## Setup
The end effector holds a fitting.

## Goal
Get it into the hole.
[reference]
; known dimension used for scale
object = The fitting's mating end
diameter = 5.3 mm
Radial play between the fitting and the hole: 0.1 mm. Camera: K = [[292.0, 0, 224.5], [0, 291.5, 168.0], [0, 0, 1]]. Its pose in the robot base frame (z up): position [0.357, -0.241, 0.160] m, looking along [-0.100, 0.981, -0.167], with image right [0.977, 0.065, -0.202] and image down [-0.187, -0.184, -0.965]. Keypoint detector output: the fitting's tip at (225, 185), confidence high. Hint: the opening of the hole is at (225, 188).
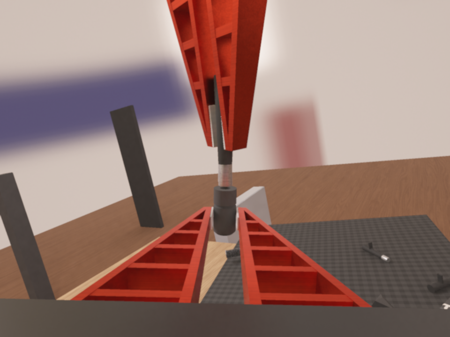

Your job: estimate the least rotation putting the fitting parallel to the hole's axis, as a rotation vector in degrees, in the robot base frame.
[2, 1, 0]
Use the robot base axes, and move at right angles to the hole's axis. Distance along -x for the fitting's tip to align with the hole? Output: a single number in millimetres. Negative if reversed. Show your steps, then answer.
Move right ≈ 0.0 mm, along [0.97, 0.06, -0.22]
Move to the far side ≈ 37.3 mm, along [-0.06, 1.00, 0.01]
x: 0.0 × 0.97 + 37.3 × -0.06 = -2.2 mm
Answer: +2.2
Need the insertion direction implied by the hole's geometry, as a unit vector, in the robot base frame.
[-0.22, 0.00, -0.98]
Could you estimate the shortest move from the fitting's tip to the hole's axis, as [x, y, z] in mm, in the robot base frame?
[-2.1, 37.2, 0.5]
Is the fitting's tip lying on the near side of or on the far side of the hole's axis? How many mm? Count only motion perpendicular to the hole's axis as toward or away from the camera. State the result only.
near side, 37.3 mm
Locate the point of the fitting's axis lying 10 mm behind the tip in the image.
(225, 158)
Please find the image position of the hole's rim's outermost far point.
(225, 186)
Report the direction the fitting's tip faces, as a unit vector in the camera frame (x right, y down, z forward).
[0.00, 0.99, 0.15]
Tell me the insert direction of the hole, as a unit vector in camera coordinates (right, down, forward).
[-0.02, 0.98, 0.19]
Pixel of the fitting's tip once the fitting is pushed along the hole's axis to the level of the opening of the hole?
(224, 212)
